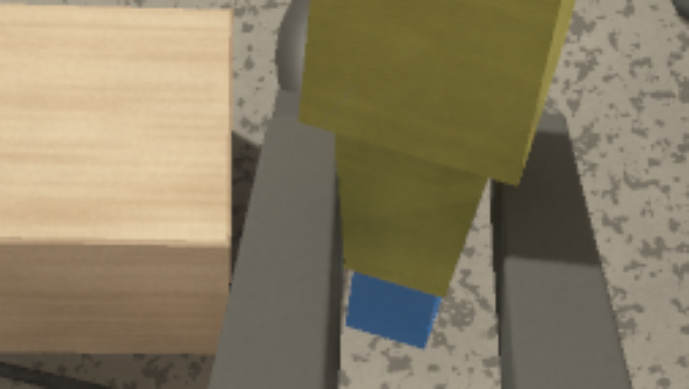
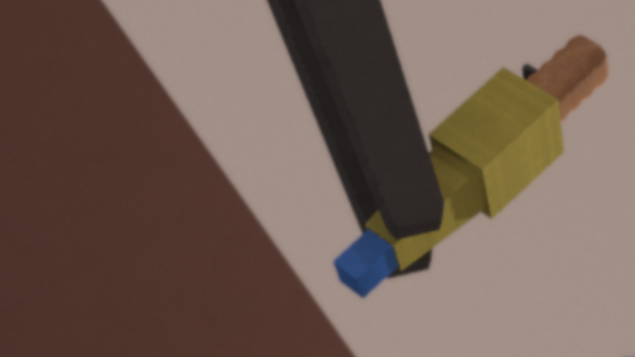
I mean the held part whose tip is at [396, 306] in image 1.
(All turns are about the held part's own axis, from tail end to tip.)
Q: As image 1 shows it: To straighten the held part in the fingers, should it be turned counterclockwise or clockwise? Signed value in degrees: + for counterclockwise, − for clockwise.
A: +17
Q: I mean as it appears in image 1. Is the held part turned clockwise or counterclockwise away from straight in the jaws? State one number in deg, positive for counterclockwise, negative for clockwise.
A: -17
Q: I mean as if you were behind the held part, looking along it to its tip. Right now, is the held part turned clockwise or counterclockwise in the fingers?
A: clockwise
